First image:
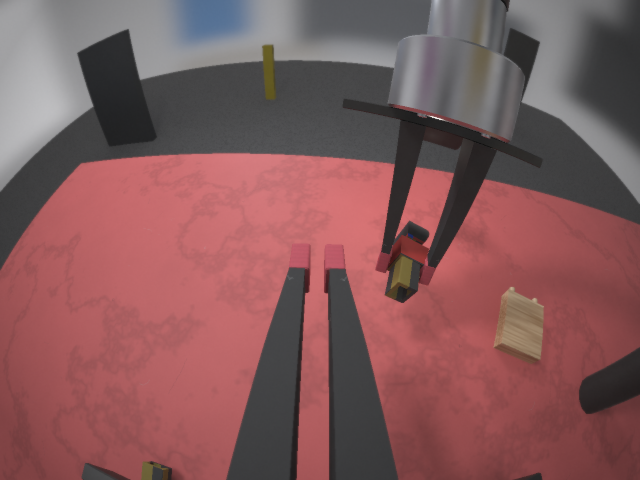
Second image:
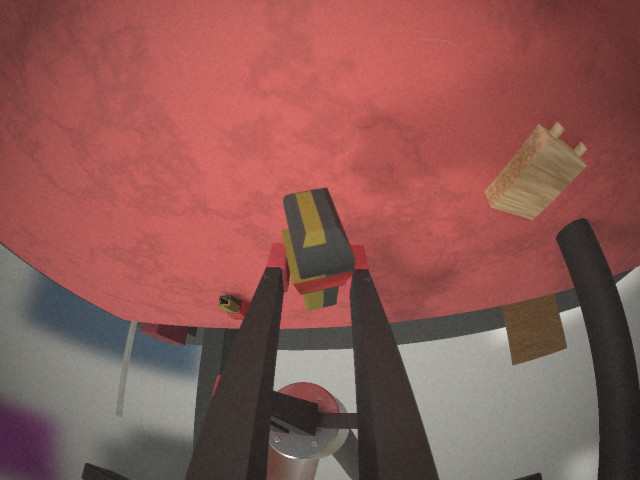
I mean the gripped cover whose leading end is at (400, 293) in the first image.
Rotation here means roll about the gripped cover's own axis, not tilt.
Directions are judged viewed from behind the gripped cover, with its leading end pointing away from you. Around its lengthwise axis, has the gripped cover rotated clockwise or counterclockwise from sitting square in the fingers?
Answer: Counterclockwise
